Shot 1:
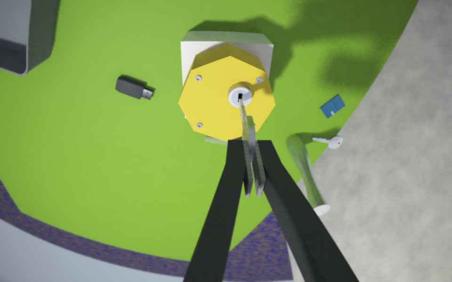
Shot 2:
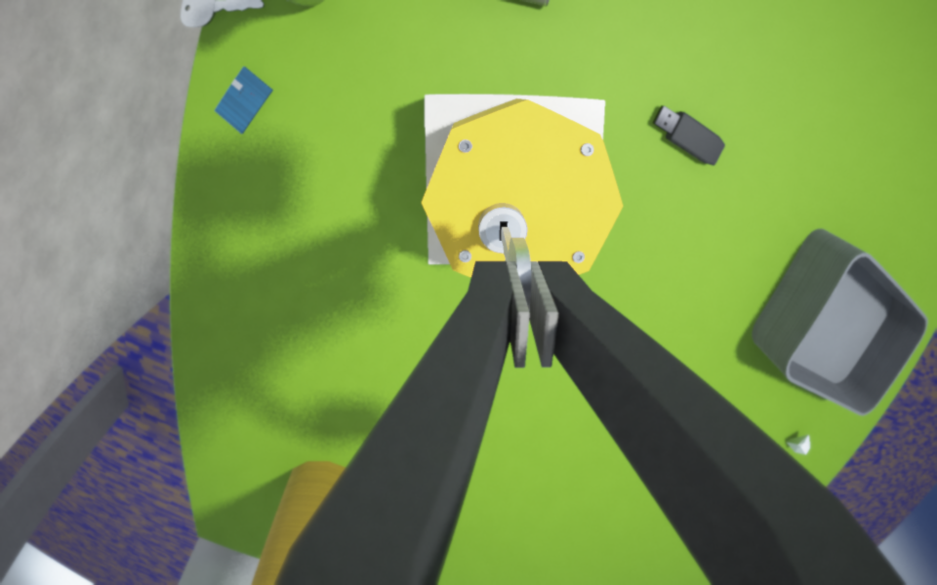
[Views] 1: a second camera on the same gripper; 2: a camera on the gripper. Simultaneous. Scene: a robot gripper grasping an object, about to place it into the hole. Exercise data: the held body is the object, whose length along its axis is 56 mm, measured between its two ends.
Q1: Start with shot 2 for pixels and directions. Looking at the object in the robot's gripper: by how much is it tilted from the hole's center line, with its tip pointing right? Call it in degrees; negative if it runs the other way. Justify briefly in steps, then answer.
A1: Tip at [504, 233]
20 mm back along its center line: [509, 253]
If it were straight, that would be at [509, 253]
The difference has a component of 0.1 px left
At about 3.19 px/mm, that's 0.1 / 3.19 = 0.0 mm
Its tail end leans asin(0.0 / 20) = 0° that way
=> 0
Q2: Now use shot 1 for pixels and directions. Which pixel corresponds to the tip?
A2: [240, 100]
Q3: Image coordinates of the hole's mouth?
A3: [240, 97]
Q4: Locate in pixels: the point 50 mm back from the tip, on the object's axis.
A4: [249, 146]
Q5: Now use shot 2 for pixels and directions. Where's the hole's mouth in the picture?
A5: [503, 231]
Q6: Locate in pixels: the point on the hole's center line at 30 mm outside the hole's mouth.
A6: [511, 261]
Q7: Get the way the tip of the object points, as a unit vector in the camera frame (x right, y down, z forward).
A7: [0.00, -0.43, 0.90]
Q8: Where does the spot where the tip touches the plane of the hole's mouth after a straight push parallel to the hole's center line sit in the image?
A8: [503, 231]
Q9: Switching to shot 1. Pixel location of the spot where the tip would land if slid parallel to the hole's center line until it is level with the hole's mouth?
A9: [240, 97]
